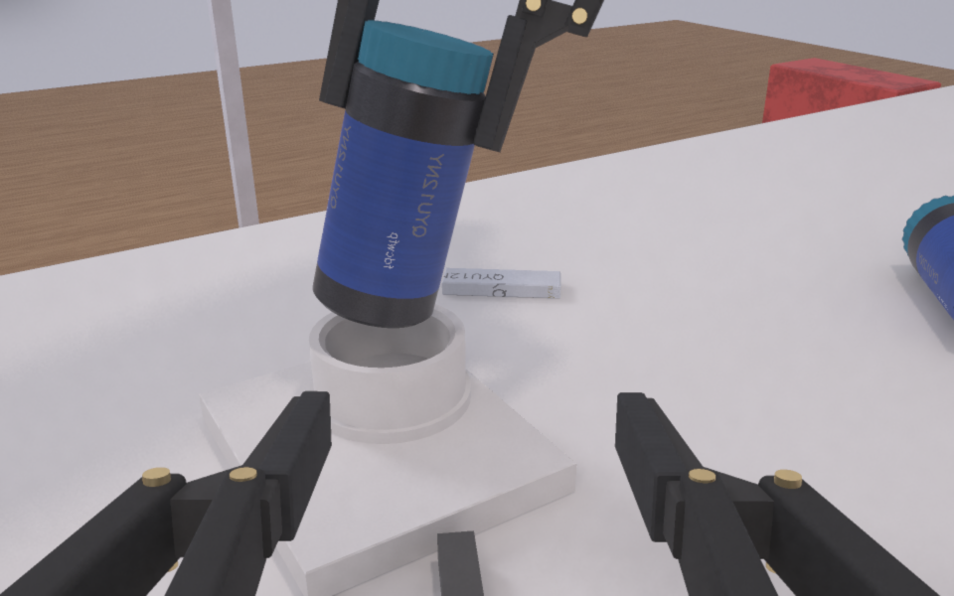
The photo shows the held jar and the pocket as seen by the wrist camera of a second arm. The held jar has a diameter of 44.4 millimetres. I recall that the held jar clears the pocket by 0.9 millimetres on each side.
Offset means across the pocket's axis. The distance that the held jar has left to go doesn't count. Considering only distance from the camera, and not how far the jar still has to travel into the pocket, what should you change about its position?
Move it closer to the camera
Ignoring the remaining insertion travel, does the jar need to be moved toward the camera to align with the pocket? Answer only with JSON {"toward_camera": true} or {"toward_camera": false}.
{"toward_camera": true}
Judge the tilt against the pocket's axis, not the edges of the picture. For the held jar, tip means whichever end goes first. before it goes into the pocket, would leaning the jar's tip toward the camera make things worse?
yes
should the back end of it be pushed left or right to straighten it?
left
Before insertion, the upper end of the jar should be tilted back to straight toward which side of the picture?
Left
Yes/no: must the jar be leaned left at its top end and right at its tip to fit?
yes
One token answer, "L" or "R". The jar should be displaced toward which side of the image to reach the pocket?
R
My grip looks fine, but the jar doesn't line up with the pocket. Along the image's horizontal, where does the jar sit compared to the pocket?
To the left of it.
